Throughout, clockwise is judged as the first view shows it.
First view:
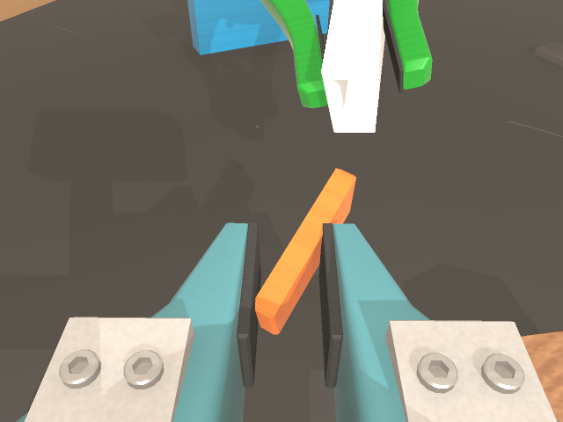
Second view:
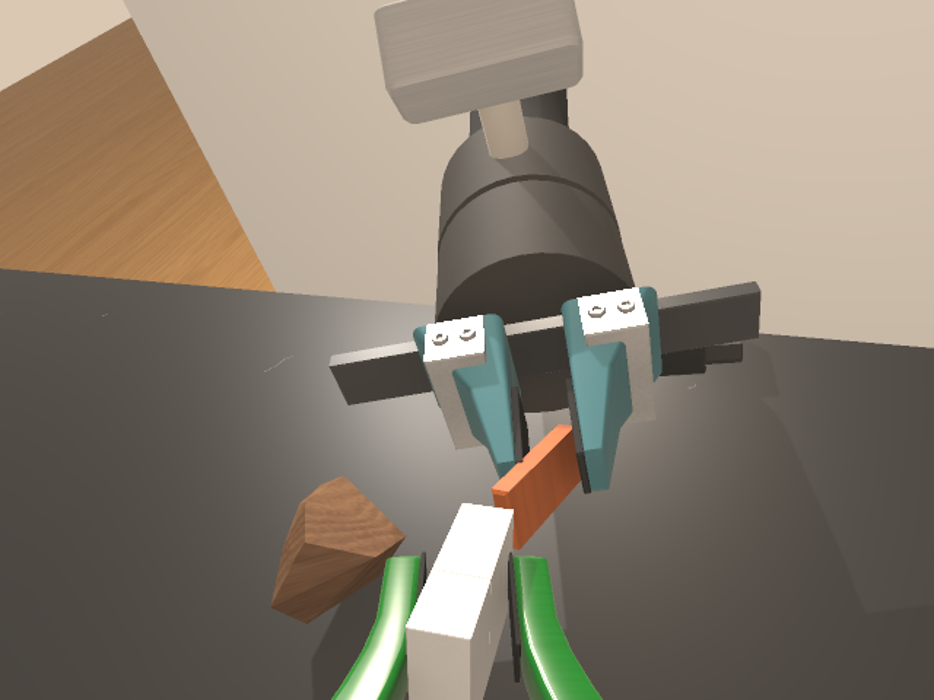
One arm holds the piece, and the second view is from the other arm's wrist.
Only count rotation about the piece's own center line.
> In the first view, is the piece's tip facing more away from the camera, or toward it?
Away
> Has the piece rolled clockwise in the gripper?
No
